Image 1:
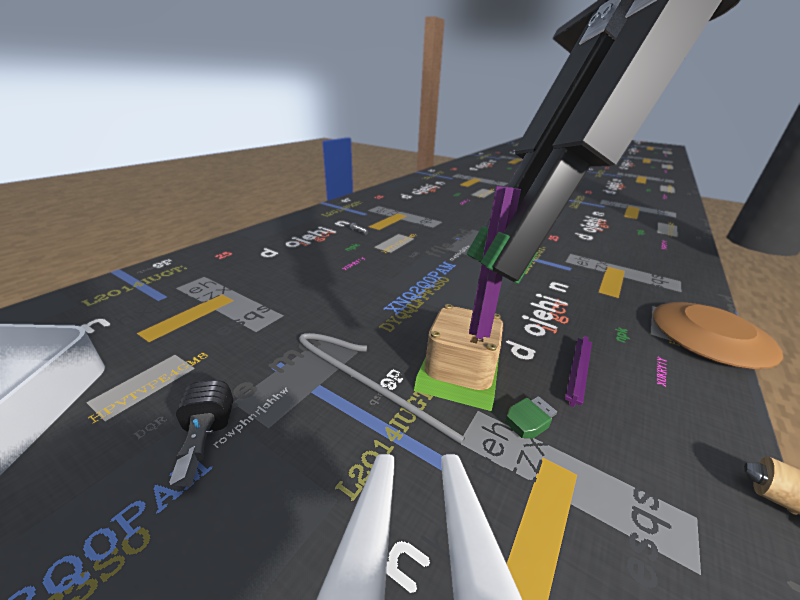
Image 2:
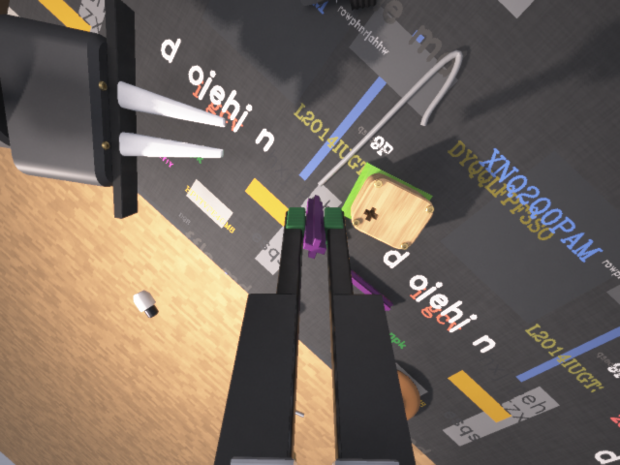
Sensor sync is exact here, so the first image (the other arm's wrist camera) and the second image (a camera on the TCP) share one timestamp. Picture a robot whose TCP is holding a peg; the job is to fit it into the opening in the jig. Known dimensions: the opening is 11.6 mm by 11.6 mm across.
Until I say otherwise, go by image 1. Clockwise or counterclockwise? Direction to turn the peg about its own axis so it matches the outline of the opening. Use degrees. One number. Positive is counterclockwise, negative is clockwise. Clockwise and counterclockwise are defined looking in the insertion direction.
-7
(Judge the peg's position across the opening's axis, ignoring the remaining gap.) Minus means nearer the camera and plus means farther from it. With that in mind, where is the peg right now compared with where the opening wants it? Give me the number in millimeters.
-45.0 mm
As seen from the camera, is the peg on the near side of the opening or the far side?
near
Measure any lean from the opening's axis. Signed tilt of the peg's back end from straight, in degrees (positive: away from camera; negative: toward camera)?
+7°
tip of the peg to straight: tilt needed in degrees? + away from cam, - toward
+7°
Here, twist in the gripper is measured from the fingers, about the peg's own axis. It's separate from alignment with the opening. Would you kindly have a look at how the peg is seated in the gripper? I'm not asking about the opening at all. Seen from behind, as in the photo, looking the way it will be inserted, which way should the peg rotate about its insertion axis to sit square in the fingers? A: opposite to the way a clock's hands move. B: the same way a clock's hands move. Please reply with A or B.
A
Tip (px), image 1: (479, 335)
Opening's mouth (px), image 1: (474, 338)
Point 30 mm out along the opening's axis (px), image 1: (482, 295)
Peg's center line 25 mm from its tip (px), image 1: (488, 286)
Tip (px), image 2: (314, 201)
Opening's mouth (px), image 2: (371, 214)
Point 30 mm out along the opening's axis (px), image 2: (375, 227)
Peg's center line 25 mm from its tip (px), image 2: (314, 214)
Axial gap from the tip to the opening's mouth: 27.5 mm
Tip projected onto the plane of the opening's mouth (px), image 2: (318, 192)
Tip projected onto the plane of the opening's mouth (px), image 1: (470, 380)
